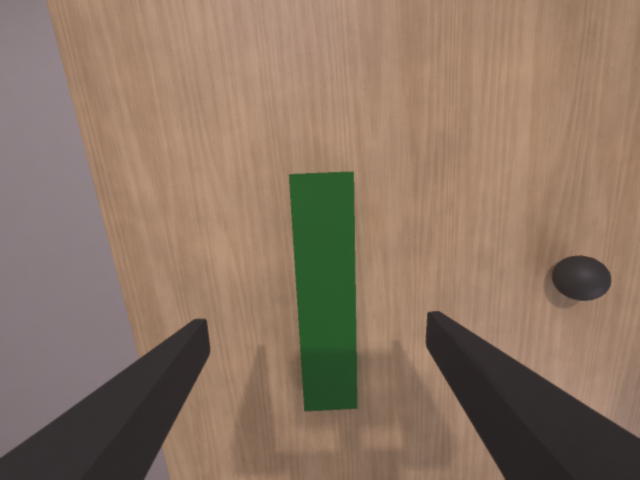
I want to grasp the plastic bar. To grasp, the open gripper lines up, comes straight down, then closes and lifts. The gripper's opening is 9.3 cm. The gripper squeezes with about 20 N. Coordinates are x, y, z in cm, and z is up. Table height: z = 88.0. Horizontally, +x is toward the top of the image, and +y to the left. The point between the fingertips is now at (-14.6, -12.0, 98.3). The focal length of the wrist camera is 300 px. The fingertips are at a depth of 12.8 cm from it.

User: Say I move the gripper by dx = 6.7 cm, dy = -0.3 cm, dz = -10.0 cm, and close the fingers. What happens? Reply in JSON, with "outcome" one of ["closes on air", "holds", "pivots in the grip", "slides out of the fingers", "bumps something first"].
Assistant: {"outcome": "holds"}

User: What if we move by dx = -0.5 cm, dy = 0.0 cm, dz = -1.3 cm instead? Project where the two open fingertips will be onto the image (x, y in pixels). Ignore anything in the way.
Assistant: (219, 329) and (415, 322)

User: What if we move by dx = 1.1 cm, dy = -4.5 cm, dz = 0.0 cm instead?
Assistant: (314, 310) and (533, 303)

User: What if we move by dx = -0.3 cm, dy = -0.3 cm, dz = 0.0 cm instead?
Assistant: (215, 341) and (431, 334)

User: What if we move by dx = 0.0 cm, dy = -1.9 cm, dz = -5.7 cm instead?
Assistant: (271, 283) and (423, 279)

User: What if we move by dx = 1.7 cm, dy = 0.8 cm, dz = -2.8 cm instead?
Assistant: (209, 274) and (393, 269)

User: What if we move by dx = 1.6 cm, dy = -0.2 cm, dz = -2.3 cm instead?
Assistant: (226, 280) and (416, 274)

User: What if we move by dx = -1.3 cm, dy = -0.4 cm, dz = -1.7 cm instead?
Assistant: (231, 340) and (418, 333)

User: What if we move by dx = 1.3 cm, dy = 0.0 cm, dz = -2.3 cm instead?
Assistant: (222, 286) and (411, 280)
